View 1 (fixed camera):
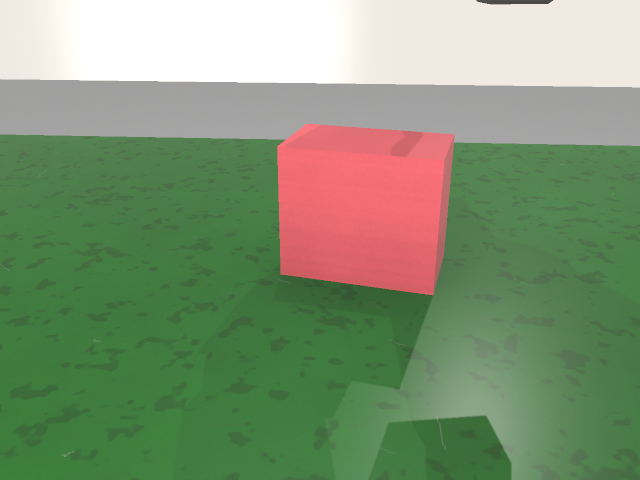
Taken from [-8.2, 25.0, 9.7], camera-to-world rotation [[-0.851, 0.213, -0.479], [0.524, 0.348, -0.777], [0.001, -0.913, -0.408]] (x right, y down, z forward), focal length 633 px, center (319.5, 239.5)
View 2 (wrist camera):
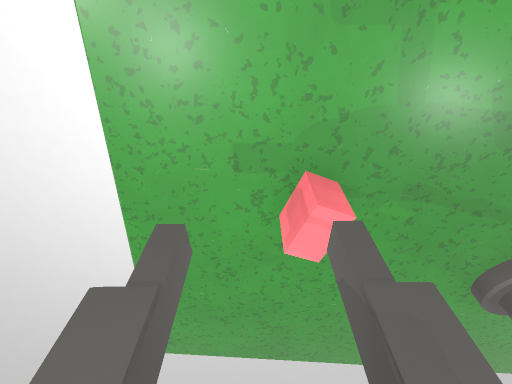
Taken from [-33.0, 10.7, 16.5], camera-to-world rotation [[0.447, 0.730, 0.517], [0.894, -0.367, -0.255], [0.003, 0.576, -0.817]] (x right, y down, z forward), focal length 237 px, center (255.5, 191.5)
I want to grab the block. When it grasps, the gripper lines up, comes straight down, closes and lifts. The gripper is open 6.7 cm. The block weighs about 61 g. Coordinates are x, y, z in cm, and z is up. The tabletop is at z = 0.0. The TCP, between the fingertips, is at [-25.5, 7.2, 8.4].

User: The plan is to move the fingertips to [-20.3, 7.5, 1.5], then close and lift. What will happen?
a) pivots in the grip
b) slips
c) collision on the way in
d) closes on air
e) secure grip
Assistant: c

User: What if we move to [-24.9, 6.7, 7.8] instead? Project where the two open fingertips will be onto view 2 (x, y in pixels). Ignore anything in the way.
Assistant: [191, 238] and [320, 235]

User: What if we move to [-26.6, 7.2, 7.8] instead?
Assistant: [179, 214] and [319, 211]

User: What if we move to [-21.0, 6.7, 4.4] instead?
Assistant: [234, 237] and [326, 235]

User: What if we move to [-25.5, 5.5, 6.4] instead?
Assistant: [173, 220] and [291, 218]

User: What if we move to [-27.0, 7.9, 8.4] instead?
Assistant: [183, 211] and [335, 208]

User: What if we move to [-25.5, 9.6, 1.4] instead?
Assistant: [241, 152] and [337, 150]

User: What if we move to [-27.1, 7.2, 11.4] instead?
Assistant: [143, 271] and [338, 268]

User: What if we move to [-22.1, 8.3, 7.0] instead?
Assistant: [245, 249] and [358, 247]
